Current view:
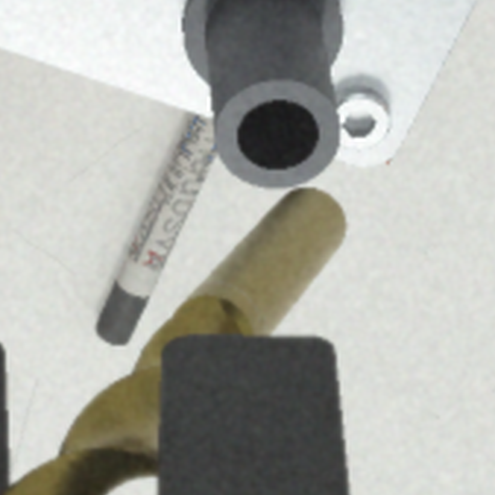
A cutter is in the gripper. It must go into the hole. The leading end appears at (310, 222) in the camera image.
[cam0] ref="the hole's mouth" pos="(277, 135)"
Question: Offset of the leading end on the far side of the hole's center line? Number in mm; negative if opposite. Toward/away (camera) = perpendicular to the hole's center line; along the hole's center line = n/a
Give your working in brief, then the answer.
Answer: Leading end at (310, 222), hole at (277, 135)
Gap along the axis ≈ 17.7 mm
Pushed straight in, it lands at (292, 109)
Its miss has a component of 23.6 px nearer to the camera
Scale that way ≈ 10.05 px/mm
Offset = 23.6 / 10.05 = 2.3 mm
Answer: -2.3
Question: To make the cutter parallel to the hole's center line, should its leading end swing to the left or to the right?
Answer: Left
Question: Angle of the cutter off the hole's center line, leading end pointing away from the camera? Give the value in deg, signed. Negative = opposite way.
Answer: 20
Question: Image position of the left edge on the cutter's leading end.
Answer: (281, 224)
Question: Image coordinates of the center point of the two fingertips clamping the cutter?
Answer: (83, 434)
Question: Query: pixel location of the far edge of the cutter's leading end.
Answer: (312, 251)
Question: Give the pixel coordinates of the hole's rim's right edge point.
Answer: (318, 129)
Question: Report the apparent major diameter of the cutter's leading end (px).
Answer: 61 px
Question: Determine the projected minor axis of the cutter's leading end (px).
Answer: 57 px
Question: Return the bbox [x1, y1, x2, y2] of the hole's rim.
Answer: [236, 99, 319, 170]
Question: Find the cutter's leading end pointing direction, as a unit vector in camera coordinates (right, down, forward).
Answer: [0.33, -0.17, 0.93]
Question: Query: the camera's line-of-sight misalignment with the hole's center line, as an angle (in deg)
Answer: 31°
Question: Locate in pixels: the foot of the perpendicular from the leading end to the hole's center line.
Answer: (294, 249)
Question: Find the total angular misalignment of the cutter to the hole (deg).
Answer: 25°
